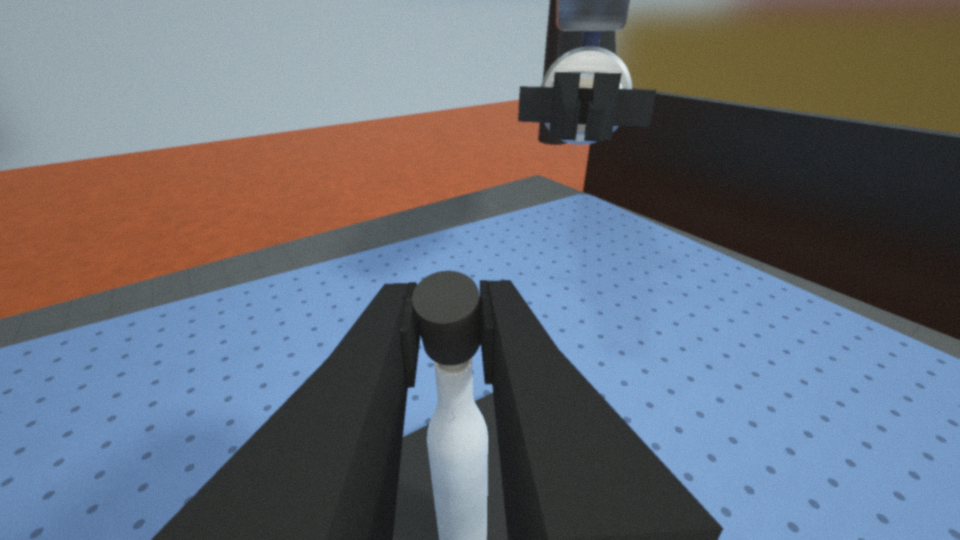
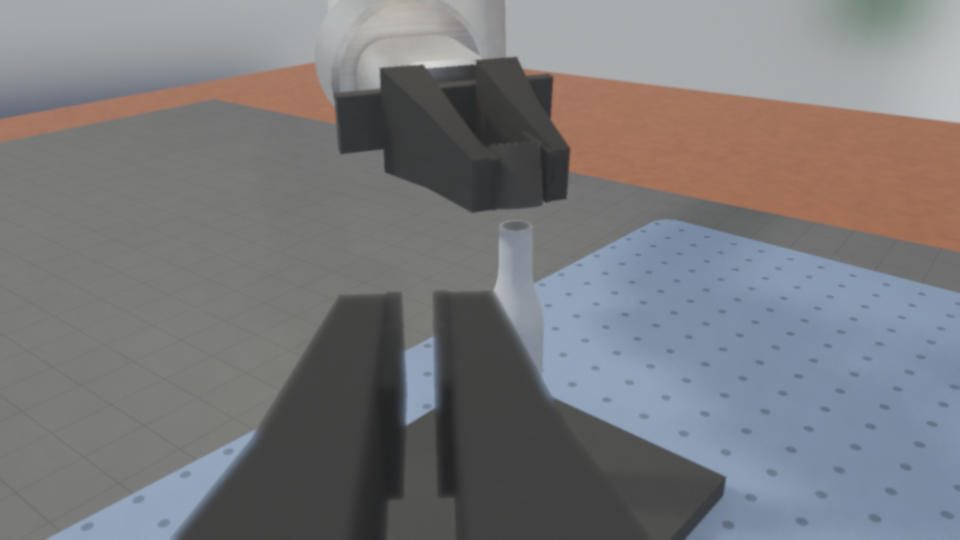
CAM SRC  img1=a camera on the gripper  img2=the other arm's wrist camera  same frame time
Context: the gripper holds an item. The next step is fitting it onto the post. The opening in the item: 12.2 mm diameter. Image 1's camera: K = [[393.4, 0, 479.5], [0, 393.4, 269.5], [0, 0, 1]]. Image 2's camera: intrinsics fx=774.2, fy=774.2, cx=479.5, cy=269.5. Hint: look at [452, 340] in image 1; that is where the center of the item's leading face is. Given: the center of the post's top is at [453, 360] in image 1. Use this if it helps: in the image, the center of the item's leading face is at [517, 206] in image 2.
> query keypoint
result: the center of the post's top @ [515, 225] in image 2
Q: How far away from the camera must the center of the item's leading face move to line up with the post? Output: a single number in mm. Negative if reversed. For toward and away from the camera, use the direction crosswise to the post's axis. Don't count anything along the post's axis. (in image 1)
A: -1.0

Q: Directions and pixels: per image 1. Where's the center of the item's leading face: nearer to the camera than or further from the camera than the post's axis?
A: further

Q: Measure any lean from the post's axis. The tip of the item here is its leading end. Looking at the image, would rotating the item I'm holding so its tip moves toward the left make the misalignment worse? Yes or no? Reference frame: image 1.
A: No

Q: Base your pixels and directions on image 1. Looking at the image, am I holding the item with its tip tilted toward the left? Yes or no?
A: No

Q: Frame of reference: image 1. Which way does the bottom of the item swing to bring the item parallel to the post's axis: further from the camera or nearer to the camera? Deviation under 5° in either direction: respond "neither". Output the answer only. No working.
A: nearer

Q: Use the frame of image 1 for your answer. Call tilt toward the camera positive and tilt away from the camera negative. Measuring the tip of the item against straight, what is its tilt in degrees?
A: -15.2°
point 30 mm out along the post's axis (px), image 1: [448, 276]
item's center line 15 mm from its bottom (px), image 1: [447, 309]
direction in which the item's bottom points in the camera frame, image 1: [0.02, 0.67, 0.74]
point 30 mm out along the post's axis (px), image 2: [517, 138]
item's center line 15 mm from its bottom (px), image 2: [515, 161]
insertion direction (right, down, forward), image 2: [0.01, 0.91, 0.41]
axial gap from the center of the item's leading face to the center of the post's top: 7.1 mm
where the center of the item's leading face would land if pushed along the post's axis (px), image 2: [517, 226]
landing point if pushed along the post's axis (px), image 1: [453, 357]
